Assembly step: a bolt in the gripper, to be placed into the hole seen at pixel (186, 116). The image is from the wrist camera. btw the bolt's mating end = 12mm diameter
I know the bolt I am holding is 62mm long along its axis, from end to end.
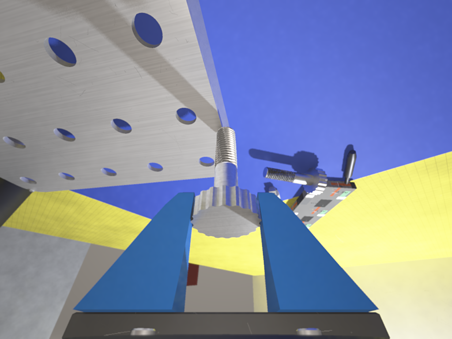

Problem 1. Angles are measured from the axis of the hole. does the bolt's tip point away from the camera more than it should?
yes
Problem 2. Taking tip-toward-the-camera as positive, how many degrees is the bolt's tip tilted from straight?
-7 degrees
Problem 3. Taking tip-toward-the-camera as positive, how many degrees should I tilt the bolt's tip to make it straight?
7 degrees
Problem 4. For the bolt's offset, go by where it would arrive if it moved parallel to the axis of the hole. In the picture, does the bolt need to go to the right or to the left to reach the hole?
It needs to go to the left.
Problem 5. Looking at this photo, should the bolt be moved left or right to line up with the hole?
It should be moved left.
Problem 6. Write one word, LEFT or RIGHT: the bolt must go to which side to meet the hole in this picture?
LEFT
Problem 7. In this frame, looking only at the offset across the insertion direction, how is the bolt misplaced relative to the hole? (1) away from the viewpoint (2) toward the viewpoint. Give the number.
1
